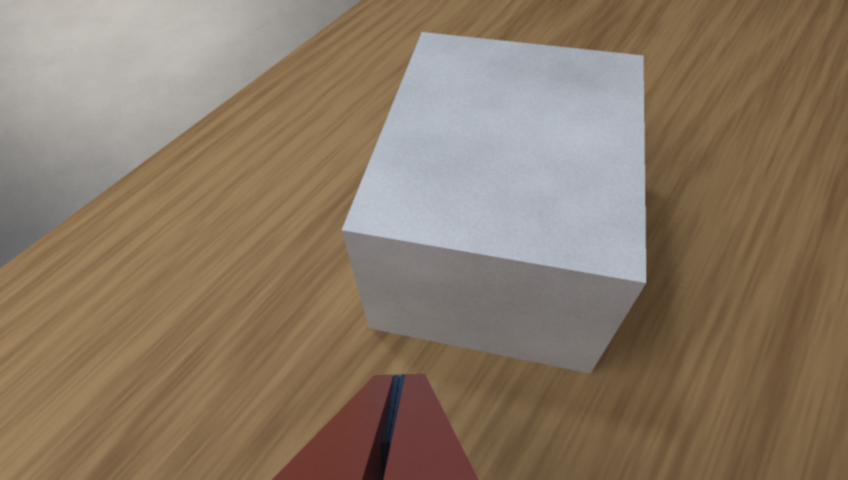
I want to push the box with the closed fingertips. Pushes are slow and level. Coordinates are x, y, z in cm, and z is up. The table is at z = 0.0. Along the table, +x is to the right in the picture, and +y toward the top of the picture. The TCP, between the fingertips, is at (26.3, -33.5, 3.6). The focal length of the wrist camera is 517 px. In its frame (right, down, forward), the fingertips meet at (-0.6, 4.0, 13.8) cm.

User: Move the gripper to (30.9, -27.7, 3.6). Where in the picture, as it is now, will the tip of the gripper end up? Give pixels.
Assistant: (543, 215)

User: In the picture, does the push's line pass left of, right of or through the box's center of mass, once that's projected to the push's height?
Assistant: Right of it

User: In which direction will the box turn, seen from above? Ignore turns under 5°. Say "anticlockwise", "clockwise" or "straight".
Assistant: anticlockwise

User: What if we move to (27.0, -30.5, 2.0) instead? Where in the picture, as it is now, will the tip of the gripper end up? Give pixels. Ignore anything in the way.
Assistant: (425, 316)

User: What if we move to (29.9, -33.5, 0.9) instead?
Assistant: (522, 419)

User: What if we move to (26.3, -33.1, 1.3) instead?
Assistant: (406, 404)

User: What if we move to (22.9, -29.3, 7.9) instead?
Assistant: (255, 168)

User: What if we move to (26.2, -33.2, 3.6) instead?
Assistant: (396, 380)
